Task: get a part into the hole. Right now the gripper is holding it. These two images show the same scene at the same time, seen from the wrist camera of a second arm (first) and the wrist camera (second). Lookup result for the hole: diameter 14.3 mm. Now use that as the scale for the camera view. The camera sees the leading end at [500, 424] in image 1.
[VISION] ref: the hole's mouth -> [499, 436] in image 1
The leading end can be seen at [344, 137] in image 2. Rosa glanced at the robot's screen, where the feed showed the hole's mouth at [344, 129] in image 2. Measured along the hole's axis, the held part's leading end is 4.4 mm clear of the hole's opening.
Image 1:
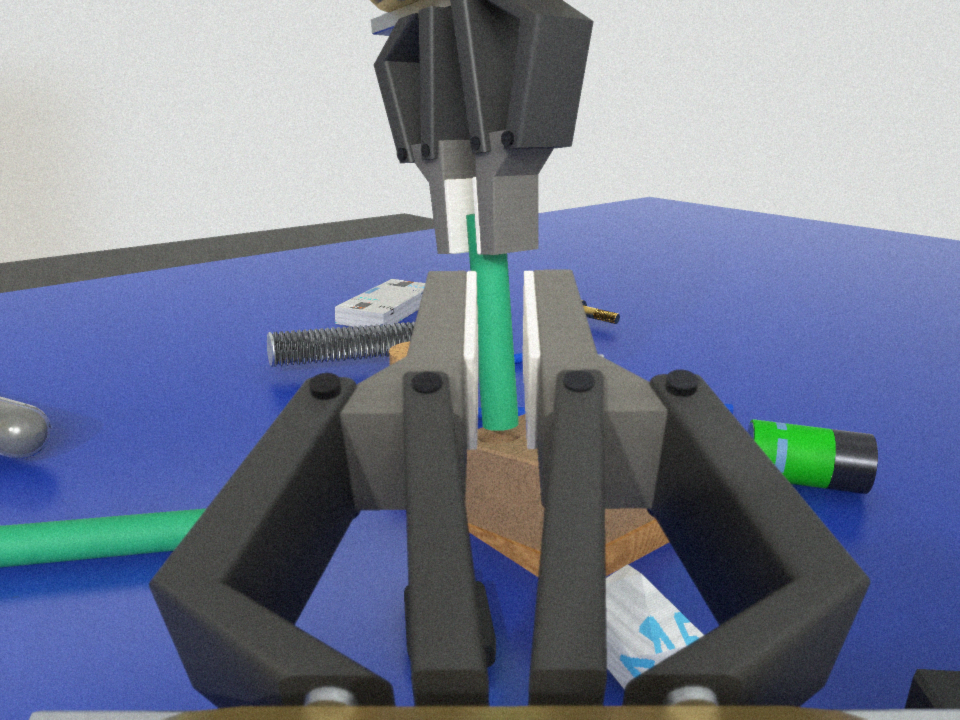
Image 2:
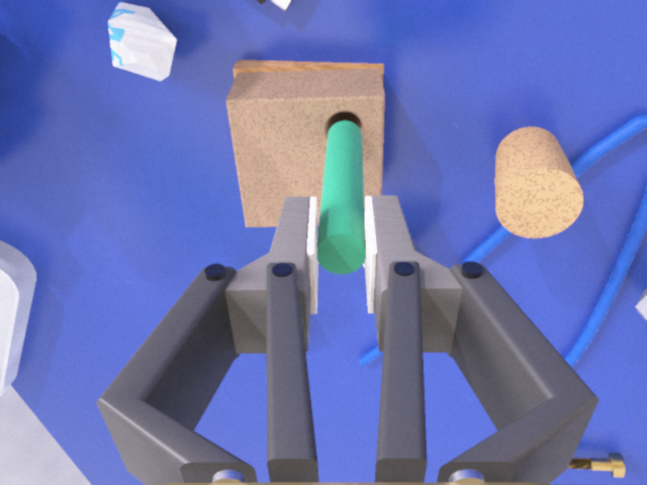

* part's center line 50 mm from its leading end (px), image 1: [491, 293]
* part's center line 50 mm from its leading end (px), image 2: [342, 201]
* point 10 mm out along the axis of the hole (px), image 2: [345, 140]
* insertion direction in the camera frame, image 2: [0.01, -0.61, 0.79]
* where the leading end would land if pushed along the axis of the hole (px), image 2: [344, 132]
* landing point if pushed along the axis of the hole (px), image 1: [501, 436]
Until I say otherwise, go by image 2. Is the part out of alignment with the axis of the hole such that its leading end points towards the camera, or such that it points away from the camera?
away
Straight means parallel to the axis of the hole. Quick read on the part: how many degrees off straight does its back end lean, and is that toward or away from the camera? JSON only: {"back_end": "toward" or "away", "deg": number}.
{"back_end": "toward", "deg": 2.1}
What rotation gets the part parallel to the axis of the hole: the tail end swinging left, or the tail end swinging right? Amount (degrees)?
right, 1.6°
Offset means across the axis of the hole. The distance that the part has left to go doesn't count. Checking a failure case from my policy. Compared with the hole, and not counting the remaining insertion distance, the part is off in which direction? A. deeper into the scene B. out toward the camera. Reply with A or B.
A
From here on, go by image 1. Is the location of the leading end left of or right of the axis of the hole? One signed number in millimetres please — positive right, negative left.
0.9
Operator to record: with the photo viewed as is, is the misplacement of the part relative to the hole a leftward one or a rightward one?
Rightward
